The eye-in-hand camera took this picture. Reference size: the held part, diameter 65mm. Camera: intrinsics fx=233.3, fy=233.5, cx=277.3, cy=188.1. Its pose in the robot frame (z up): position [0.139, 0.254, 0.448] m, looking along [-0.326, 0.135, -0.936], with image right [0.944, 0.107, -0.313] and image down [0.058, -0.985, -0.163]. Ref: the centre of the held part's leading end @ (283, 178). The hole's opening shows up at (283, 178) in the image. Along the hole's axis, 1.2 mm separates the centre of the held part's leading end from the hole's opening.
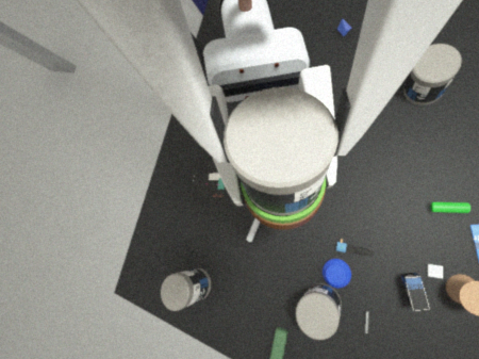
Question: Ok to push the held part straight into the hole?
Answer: Yes. It's lined up and straight, so guide it straight in.
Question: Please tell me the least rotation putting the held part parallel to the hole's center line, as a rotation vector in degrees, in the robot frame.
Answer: [-2, 0, 0]
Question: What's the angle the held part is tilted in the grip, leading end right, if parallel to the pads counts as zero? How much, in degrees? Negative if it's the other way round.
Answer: 1.3
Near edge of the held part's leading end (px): (284, 213)
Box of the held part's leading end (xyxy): [248, 146, 319, 213]
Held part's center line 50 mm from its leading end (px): (281, 150)
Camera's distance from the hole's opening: 20.0 cm
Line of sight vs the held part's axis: 21.5°
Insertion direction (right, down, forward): [0.04, 0.36, 0.93]
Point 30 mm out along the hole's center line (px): (282, 162)
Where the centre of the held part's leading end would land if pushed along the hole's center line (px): (283, 179)
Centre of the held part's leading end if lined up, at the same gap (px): (283, 178)
